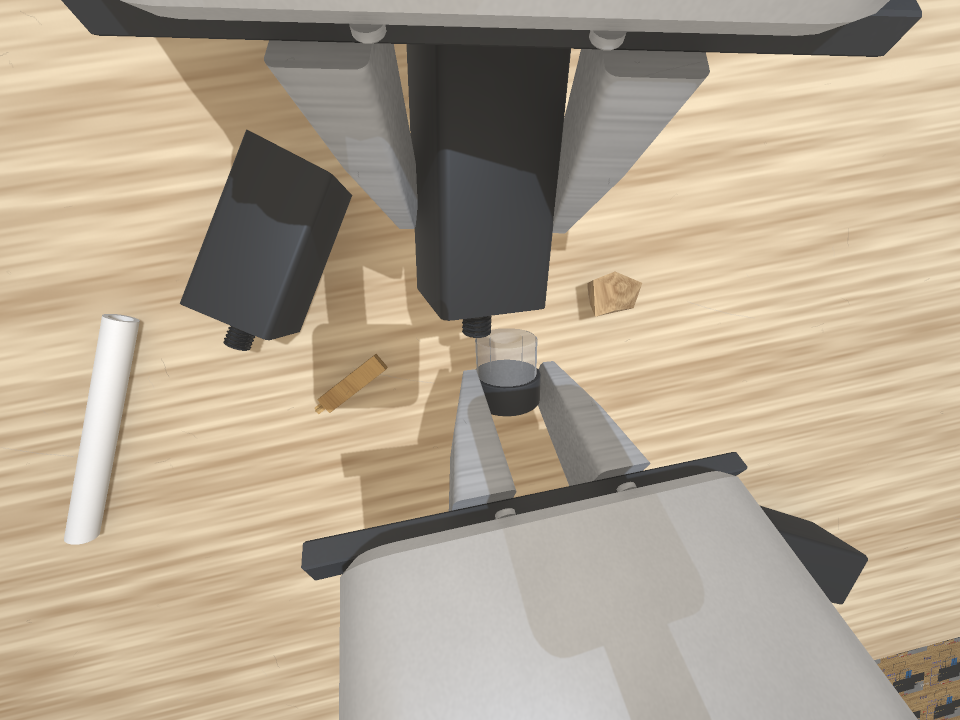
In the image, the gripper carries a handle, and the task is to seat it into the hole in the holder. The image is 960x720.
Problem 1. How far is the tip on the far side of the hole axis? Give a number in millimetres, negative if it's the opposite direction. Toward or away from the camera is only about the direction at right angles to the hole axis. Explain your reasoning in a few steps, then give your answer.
Tip at x=476, y=332, hole at x=506, y=337
Gap along the axis ≈ 2.9 mm
Pushed straight in, it lands at x=476, y=340
Its miss has a component of 1.8 px toward the camera
Scale that way ≈ 1.0 px/mm
Offset = 1.8 / 1.0 = 1.8 mm
Answer: -1.8
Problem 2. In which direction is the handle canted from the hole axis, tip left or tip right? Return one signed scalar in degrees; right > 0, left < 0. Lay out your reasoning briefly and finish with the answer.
Tip at x=476, y=332
50 mm back along its center line: x=480, y=160
If it were straight, that would be at x=469, y=161
The difference has a component of 12.1 px right
At about 3.67 px/mm, that's 12.1 / 3.67 = 3.3 mm
Its tail end leans asin(3.3 / 50) = 4° that way, so its tip points left
Answer: -4
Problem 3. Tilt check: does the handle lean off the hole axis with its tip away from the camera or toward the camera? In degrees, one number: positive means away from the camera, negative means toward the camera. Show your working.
Tip at x=476, y=332
50 mm back along its center line: x=480, y=160
If it were straight, that would be at x=469, y=161
The difference has a component of 2.3 px toward the camera
At about 0.48 px/mm, that's 2.3 / 0.48 = 4.8 mm
Its tail end leans asin(4.8 / 50) = 6° that way, so its tip points away from the camera
Answer: 6
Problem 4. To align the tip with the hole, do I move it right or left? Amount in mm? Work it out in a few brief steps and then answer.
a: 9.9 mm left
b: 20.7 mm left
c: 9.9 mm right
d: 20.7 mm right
Tip at x=476, y=332, hole at x=506, y=337
Gap along the axis ≈ 2.9 mm
Pushed straight in, it lands at x=476, y=340
Its miss has a component of 29.2 px left
Scale that way ≈ 2.95 px/mm
Offset = 29.2 / 2.95 = 9.9 mm
Answer: c
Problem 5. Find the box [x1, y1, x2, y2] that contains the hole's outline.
[489, 332, 522, 343]
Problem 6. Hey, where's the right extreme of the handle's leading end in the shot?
x=490, y=332
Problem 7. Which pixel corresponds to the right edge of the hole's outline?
x=522, y=337
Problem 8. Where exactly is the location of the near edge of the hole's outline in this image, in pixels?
x=506, y=343
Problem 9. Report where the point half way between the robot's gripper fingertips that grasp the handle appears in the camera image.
x=482, y=207
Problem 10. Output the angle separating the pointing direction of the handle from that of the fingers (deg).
44°
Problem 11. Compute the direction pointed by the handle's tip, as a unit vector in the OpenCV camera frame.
[-0.02, 0.88, 0.48]
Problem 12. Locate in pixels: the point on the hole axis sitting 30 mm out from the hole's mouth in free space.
x=505, y=245
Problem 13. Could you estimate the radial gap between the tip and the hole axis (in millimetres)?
10.1 mm
